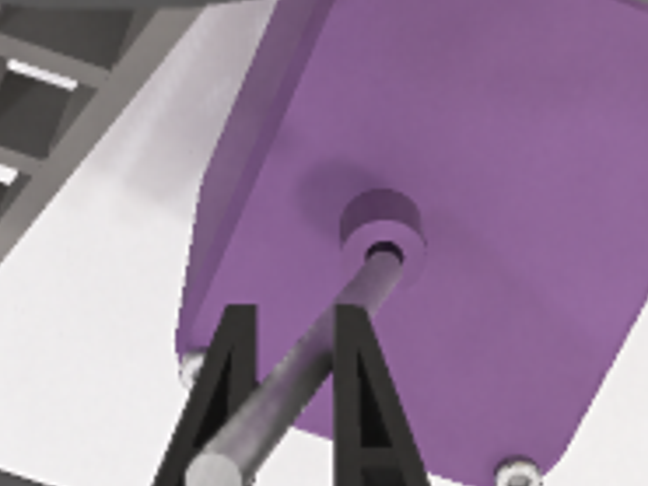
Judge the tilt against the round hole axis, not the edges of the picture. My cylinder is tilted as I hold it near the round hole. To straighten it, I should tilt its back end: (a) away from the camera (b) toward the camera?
a
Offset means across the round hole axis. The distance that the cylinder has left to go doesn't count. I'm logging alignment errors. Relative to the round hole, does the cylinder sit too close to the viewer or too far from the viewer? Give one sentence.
It sits too close to the viewer.
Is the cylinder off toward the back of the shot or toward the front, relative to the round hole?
Toward the front
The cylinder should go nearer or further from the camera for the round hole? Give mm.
Further, 3 mm.
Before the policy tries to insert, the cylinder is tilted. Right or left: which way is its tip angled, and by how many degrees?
Right, 12 degrees
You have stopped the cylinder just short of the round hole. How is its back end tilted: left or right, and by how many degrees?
Left, 12°
